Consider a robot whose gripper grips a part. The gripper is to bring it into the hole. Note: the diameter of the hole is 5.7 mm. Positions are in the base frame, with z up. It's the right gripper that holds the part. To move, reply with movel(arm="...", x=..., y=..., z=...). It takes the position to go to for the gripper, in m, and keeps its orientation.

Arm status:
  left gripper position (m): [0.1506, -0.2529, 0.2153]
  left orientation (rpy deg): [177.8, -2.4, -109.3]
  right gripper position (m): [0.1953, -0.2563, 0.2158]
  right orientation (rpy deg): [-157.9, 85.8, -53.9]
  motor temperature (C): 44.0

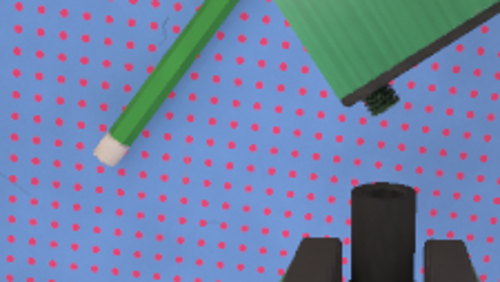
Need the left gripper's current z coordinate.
0.2153 m
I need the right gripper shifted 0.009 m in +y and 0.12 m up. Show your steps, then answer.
Now at [0.1953, -0.2563, 0.2158]
Move by [0.0000, 0.0090, 0.1200]
x: 0.1953 + 0.0000 = 0.1953
y: -0.2563 + 0.0090 = -0.2473
z: 0.2158 + 0.1200 = 0.3358
Answer: movel(arm="right", x=0.1953, y=-0.2473, z=0.3358)
